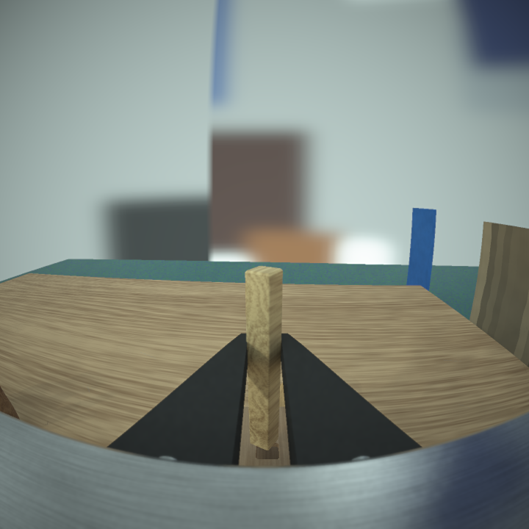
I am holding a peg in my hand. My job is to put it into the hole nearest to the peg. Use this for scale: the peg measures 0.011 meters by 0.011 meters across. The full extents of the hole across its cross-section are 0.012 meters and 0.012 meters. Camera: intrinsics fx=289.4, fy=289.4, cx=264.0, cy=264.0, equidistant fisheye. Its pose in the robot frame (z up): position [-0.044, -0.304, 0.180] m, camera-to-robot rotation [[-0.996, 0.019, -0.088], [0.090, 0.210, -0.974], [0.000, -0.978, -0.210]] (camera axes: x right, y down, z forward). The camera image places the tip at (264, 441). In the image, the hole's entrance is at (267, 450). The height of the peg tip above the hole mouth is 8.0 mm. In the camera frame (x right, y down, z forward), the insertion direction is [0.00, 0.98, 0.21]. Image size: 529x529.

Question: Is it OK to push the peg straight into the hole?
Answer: No. Roll the peg 31° anticlockwise, as seen from its upper end. Shift the peg 1.8 mm to the right. Then push it straight in.

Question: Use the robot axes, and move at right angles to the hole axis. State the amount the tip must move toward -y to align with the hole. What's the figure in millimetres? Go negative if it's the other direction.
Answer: 0.0

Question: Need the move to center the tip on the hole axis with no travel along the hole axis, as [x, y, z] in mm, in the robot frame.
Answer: [-1.8, 0.0, 0.0]

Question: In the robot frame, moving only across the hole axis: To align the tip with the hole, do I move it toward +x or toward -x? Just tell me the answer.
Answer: -x

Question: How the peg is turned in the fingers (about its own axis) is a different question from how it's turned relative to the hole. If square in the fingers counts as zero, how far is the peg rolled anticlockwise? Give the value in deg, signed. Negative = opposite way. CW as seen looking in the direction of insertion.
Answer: -31

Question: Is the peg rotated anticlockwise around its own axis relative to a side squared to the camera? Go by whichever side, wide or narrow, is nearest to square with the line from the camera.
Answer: No

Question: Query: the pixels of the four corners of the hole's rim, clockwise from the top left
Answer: (256, 442), (278, 442), (279, 458), (256, 458)

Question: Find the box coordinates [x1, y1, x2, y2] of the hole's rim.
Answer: [256, 442, 279, 458]

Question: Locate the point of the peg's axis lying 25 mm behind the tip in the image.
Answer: (264, 406)

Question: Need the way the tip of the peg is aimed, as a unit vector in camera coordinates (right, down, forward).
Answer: [0.00, 0.98, 0.21]

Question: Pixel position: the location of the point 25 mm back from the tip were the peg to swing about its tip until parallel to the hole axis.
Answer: (264, 406)

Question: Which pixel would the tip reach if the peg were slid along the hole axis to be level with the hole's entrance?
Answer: (264, 451)

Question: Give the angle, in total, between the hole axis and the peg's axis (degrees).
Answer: 0
